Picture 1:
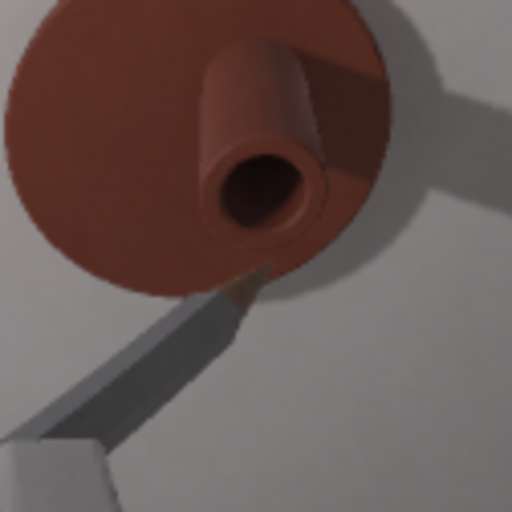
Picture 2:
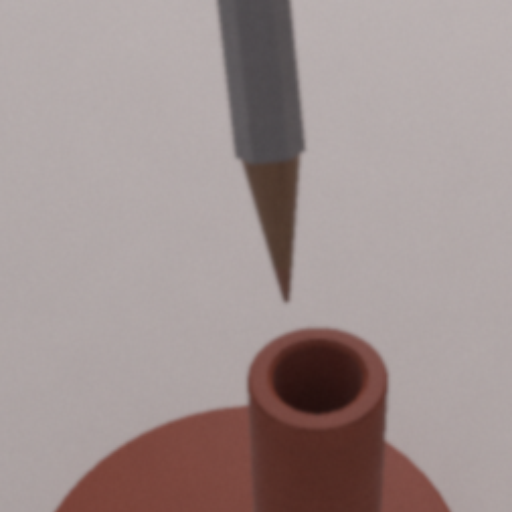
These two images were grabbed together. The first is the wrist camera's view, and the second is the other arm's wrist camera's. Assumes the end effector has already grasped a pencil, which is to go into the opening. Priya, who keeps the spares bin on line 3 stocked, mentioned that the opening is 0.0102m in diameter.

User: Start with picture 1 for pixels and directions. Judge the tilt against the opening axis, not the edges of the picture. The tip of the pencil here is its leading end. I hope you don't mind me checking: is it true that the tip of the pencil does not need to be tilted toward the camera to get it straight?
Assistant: No

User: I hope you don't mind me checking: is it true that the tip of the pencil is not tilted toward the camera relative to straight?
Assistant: Yes

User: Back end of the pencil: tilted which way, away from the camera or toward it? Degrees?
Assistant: Toward the camera, 4°

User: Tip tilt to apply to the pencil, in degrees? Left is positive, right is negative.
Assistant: +24°

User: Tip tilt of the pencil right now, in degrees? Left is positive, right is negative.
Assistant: -24°

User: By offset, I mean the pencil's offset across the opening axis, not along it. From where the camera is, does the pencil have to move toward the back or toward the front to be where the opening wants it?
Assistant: front
